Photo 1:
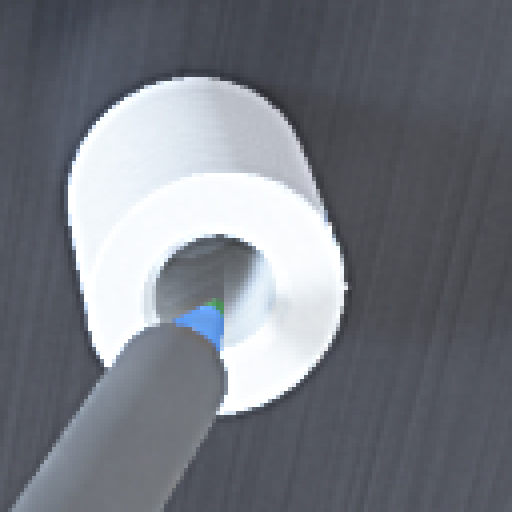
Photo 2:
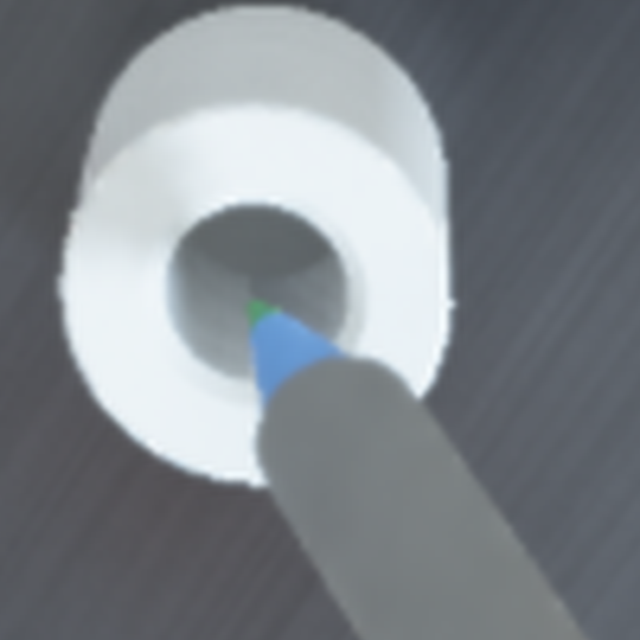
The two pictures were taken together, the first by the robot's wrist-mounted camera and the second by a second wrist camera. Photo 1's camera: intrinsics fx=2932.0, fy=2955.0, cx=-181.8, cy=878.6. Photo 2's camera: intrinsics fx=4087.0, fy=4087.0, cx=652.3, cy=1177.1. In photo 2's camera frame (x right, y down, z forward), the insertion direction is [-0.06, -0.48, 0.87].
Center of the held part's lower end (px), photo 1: [218, 304]
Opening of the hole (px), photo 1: [216, 298]
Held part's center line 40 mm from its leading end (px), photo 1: [94, 500]
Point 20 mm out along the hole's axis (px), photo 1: [243, 396]
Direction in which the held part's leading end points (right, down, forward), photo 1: [0.35, -0.53, 0.78]
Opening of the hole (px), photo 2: [256, 299]
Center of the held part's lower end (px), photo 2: [255, 306]
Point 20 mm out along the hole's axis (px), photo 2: [245, 407]
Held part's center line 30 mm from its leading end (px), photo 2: [415, 553]
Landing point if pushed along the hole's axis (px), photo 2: [255, 299]
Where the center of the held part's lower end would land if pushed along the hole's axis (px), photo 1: [216, 298]

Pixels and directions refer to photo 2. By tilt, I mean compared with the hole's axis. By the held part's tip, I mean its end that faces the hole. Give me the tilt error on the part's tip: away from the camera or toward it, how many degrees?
Toward the camera, 7°

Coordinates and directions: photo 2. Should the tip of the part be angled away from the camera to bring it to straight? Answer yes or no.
yes

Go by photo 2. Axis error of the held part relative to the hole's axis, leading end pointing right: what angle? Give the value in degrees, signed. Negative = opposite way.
-19

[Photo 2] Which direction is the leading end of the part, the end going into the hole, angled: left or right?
left
